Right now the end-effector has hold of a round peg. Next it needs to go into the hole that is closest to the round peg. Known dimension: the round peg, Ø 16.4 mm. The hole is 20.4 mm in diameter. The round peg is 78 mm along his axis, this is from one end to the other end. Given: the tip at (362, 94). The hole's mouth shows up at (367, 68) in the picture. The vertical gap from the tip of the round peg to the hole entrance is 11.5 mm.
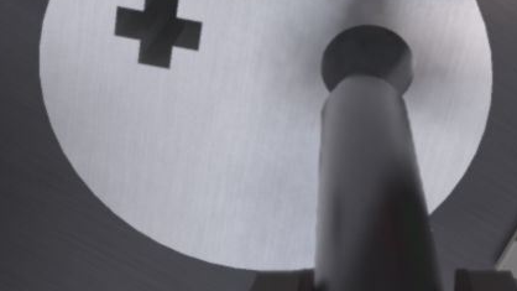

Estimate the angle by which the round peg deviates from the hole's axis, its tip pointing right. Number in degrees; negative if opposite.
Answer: -3
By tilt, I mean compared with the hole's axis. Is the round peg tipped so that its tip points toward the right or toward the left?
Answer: Its tip points toward the left.
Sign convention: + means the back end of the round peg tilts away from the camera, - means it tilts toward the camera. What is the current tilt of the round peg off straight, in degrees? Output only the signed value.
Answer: -2
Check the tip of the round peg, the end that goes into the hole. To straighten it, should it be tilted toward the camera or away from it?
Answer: Toward the camera
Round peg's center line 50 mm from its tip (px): (376, 267)
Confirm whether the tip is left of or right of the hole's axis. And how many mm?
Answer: Left, 1.1 mm
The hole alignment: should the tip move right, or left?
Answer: Right
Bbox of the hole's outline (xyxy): [320, 24, 414, 109]
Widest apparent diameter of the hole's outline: 94 px
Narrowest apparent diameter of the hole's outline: 84 px
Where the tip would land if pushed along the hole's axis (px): (362, 68)
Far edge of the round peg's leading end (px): (362, 116)
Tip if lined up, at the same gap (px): (367, 94)
